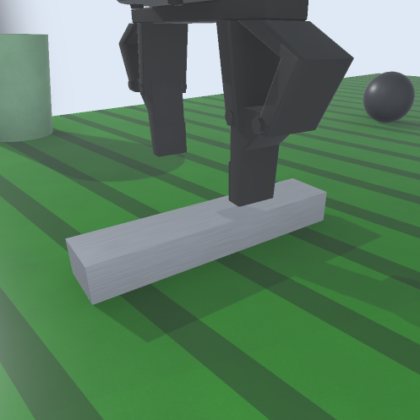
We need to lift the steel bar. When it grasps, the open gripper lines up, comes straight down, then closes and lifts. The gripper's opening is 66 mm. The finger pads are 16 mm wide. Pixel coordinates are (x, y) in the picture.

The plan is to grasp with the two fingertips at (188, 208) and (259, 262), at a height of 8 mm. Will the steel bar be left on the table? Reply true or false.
false
